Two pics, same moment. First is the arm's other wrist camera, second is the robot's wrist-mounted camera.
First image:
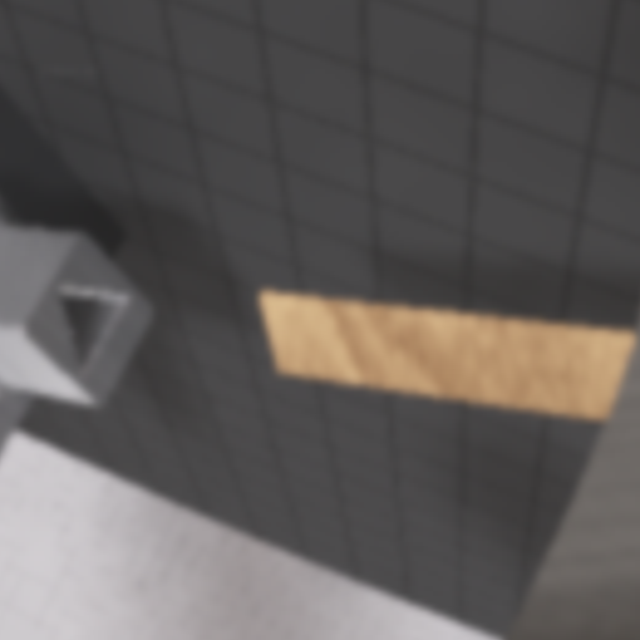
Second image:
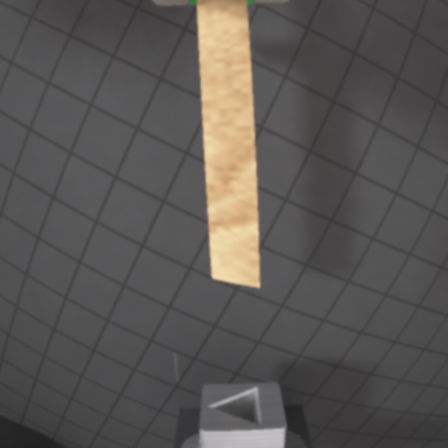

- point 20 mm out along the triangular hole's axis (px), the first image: (193,338)

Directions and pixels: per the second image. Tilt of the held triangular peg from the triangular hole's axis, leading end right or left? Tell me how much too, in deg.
2° right

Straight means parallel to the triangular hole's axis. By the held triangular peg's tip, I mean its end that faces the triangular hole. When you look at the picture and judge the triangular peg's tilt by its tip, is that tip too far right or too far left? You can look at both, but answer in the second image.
The tip is too far right.
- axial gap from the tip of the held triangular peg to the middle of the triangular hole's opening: 33.1 mm
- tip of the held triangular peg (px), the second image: (242,276)
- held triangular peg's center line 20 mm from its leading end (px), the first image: (414,337)
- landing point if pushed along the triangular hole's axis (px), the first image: (107,295)
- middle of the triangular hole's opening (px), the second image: (242,405)
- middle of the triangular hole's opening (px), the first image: (91,321)
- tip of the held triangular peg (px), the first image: (285,321)
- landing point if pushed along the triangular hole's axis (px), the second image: (242,393)

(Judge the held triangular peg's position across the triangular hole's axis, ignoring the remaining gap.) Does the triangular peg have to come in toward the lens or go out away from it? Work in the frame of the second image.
in
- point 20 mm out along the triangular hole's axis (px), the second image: (242,340)
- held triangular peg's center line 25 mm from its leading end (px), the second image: (237,155)
